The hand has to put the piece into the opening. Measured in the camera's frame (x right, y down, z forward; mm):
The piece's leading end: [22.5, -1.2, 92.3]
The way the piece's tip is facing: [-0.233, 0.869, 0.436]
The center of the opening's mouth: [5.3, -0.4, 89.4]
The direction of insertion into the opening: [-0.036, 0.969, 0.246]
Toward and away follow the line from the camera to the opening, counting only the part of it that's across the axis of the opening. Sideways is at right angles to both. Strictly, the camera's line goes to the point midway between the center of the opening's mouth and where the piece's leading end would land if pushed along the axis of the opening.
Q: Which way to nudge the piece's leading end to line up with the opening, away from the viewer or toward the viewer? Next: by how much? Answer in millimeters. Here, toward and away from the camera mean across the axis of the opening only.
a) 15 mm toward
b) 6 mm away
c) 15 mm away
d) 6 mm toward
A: d
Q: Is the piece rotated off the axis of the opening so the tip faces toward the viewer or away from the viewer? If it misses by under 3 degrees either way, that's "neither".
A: Away
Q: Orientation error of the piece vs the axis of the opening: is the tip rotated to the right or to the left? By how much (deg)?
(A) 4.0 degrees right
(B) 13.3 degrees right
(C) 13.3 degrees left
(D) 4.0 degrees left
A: C
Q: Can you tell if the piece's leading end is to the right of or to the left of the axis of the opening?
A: Right
